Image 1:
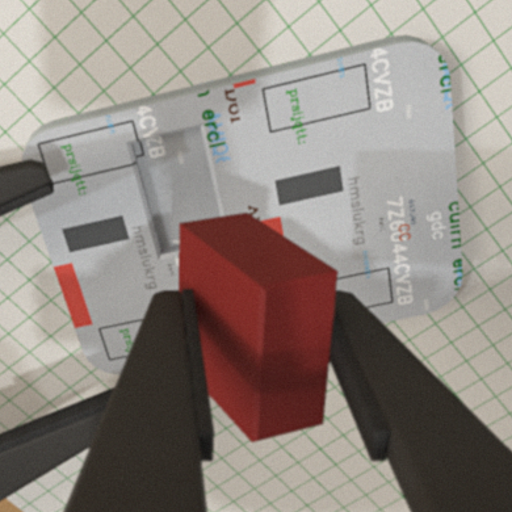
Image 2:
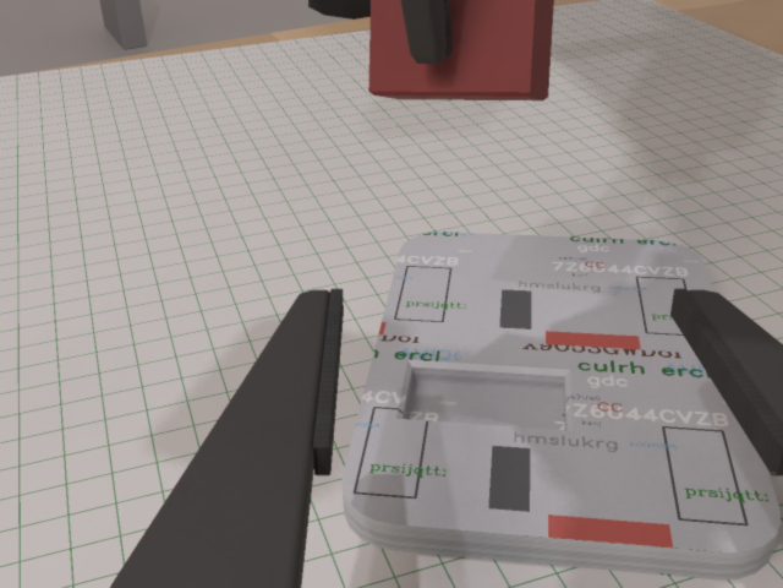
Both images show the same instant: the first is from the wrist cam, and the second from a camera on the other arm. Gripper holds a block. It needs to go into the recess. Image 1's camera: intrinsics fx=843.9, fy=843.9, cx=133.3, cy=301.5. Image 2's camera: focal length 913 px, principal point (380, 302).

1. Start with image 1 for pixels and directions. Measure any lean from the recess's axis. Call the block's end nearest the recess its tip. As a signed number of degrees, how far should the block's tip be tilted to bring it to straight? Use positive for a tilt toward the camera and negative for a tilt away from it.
+3°
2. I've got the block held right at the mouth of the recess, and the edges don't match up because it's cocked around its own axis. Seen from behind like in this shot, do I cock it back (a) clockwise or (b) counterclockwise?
b
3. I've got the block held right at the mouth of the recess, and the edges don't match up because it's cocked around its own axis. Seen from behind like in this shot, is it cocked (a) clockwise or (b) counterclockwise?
a
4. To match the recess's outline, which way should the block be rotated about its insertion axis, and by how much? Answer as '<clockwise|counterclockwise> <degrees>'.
counterclockwise 14
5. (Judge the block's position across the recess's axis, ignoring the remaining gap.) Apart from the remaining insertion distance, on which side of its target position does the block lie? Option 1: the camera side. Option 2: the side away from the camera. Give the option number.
1
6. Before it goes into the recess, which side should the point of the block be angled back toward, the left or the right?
It should be angled back toward the right.
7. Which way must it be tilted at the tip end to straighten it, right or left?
right
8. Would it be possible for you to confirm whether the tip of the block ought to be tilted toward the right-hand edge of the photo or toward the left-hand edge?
It ought to be tilted toward the right-hand edge.
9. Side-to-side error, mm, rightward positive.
4.1 mm
